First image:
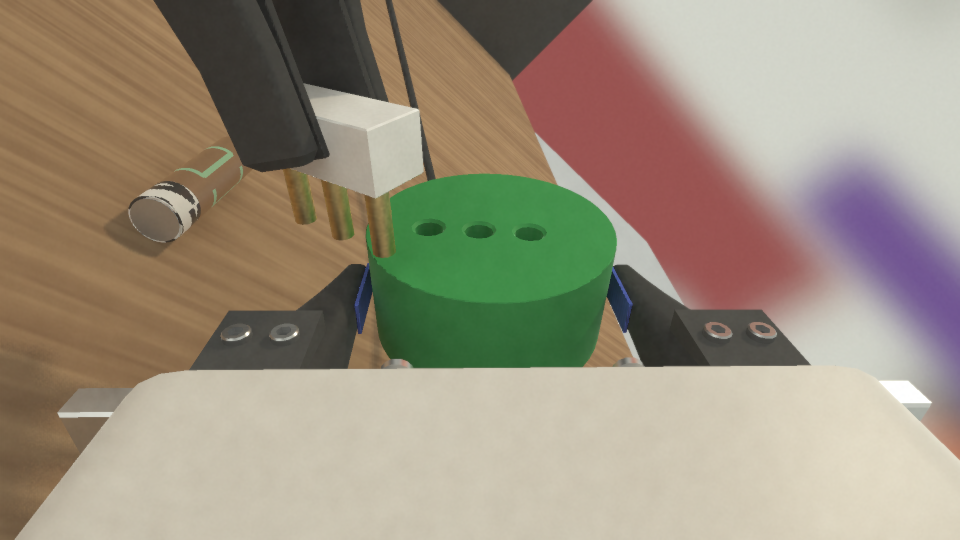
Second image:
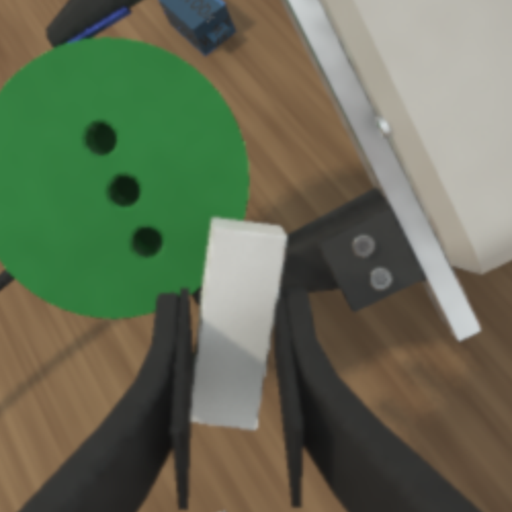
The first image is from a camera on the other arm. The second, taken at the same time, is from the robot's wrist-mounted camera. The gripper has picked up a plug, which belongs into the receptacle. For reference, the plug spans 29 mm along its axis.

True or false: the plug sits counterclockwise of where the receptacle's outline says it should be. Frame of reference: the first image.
False.
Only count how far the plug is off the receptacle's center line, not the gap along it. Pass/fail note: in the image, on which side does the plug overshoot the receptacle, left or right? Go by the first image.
Left
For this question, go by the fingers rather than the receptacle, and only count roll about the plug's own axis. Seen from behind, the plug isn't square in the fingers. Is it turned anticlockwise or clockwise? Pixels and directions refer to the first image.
clockwise
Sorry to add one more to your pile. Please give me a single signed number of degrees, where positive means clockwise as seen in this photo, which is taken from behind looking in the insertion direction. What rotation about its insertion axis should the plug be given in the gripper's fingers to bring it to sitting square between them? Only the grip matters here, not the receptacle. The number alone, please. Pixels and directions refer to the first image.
-10
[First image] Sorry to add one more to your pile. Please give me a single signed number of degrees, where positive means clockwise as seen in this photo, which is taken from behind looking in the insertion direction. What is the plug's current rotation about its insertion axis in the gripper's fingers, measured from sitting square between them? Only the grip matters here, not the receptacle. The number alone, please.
10
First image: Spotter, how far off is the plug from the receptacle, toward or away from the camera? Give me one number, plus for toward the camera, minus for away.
+6.1 mm
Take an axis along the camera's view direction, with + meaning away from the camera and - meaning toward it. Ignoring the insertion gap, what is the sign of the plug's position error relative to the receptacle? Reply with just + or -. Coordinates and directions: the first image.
-
